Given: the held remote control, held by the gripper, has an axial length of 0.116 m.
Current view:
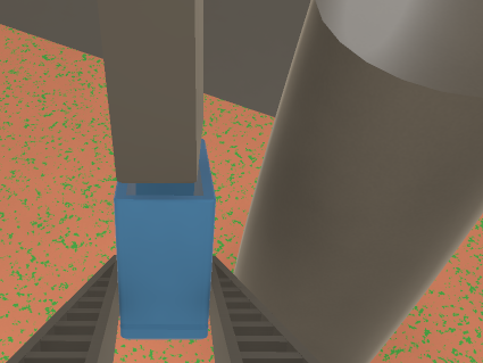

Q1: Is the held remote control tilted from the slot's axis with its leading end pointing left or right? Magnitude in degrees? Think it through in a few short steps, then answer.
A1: Leading end at [165, 149]
20 mm back along its center line: [161, 59]
If it were straight, that would be at [165, 58]
The difference has a component of 4.6 px left
At about 4.72 px/mm, that's 4.6 / 4.72 = 1.0 mm
Its rear end leans asin(1.0 / 20) = 3° that way, so its leading end points right
So: right, 3°
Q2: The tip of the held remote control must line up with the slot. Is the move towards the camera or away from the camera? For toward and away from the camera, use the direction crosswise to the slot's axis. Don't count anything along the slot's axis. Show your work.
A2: Leading end at [165, 149], slot at [165, 164]
Gap along the axis ≈ 6.5 mm
Pushed straight in, it lands at [165, 175]
Its miss has a component of 10.8 px towards the camera
Scale that way ≈ 1.52 px/mm
Offset = 10.8 / 1.52 = 7.1 mm
So: away
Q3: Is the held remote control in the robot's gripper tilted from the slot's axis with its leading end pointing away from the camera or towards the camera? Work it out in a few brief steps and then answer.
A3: If it were straight, the held remote control would be seen about 71° from end-on
It's seen about 67° from end-on
Its rear end leans 71 - 67 = 4° towards the camera, so its leading end points away from the camera
So: away
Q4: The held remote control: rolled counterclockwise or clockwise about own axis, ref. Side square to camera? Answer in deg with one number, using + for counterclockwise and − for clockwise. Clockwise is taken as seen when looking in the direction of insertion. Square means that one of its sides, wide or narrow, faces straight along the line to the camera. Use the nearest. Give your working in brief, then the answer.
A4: Across its leading end, its midline runs from [133, 149] to [196, 149]
Square to the camera, that would run from [133, 150] to [196, 147]
So it's rolled about 7° clockwise
So: -7
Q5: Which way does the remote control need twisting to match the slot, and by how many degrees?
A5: Counterclockwise, 6°
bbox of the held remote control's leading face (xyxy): [121, 122, 200, 183]
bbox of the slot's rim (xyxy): [125, 140, 203, 195]
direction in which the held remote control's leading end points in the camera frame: [0.04, 0.81, 0.59]
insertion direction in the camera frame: [-0.01, 0.85, 0.53]
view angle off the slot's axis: 69°
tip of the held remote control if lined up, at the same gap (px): [165, 139]
